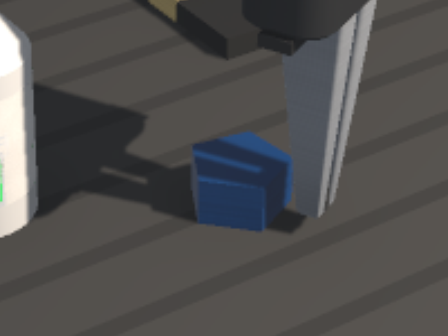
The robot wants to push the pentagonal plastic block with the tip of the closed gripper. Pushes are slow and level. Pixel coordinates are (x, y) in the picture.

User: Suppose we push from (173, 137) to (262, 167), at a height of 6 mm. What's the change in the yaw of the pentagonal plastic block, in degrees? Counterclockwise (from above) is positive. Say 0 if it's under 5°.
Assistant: -34
